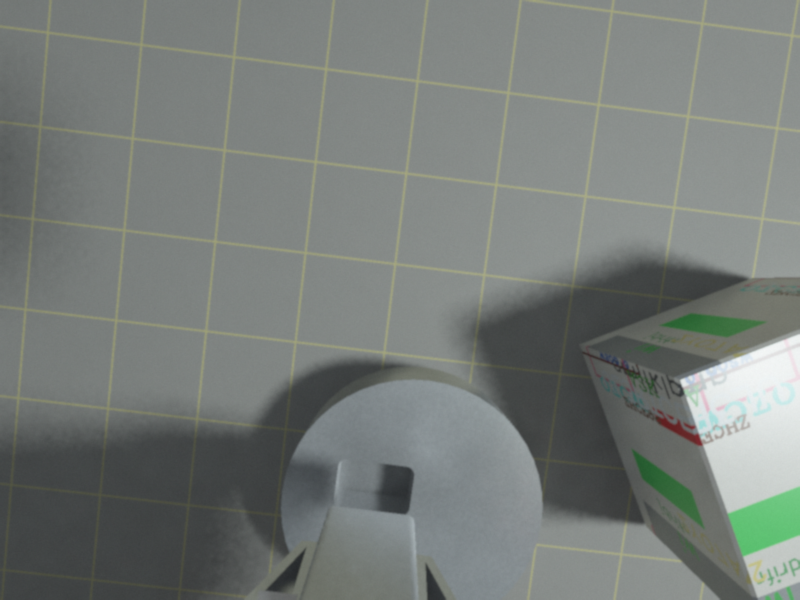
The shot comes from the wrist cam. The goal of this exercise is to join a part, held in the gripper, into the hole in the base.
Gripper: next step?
It's lined up and straight, so guide it straight in.

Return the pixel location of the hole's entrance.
[374, 487]

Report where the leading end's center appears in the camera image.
[368, 536]

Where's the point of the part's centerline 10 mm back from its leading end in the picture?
[363, 572]

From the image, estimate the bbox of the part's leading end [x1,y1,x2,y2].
[321, 504, 415, 568]

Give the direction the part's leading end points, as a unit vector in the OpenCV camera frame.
[0.00, -0.05, 1.00]

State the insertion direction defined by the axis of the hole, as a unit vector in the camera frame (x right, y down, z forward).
[-0.01, -0.05, 1.00]

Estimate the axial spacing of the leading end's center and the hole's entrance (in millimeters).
18.0

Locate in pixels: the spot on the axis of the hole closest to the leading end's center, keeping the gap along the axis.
[369, 534]

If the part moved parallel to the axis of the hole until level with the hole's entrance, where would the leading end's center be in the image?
[373, 489]
